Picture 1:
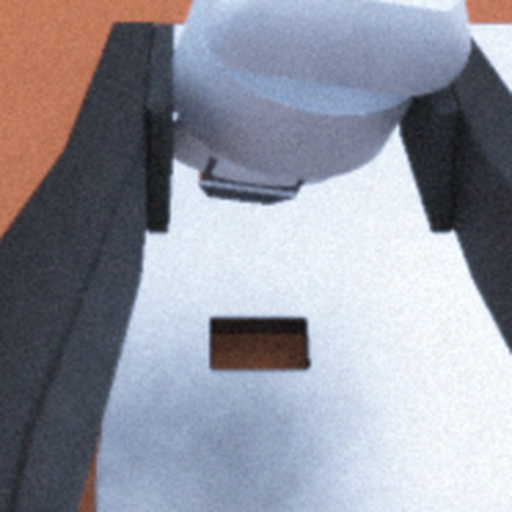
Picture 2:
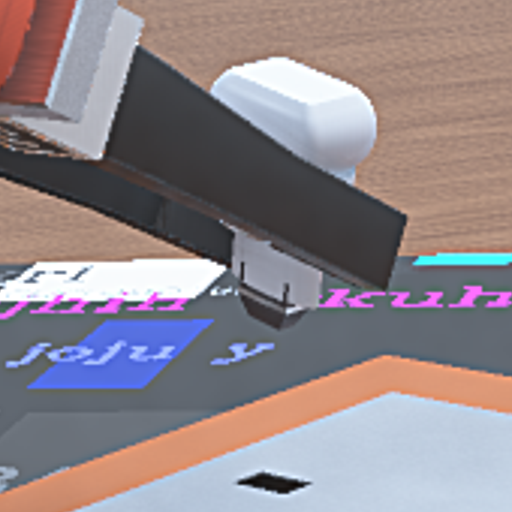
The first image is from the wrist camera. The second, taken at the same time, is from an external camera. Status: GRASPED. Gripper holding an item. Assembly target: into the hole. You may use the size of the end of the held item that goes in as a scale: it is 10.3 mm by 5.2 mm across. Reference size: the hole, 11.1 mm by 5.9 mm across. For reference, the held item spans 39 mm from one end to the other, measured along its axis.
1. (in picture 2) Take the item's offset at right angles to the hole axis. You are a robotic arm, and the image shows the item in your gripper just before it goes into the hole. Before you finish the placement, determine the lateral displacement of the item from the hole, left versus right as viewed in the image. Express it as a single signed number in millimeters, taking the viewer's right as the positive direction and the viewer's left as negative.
+2 mm

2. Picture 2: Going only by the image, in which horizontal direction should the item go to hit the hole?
Leftward

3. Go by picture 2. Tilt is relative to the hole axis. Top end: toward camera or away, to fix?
away

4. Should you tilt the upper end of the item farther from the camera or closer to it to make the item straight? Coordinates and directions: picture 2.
farther

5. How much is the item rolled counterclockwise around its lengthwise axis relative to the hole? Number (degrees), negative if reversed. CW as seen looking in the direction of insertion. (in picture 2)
0

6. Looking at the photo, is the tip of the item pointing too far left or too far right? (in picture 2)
It's pointing too far left.

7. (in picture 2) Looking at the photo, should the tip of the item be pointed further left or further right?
It should be pointed further right.

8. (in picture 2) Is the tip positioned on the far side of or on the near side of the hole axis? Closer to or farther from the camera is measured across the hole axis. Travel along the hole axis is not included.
far side

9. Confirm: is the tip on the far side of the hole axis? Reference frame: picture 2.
yes
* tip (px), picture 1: (238, 187)
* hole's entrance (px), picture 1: (258, 342)
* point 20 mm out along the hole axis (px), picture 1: (263, 255)
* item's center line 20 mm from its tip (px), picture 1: (291, 76)
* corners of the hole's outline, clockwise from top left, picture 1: (211, 318), (305, 318), (308, 368), (211, 368)
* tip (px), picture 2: (271, 320)
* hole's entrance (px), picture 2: (272, 482)
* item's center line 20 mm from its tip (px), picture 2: (283, 200)
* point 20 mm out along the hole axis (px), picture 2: (261, 359)
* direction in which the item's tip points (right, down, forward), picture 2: [-0.10, 0.90, 0.43]
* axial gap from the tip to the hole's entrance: 25 mm
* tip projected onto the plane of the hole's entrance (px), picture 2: (284, 470)
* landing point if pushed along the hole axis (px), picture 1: (235, 299)

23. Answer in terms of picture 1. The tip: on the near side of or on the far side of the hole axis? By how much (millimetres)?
5 mm to the far side

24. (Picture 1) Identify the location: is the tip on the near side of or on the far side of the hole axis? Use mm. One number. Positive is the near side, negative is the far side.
-5
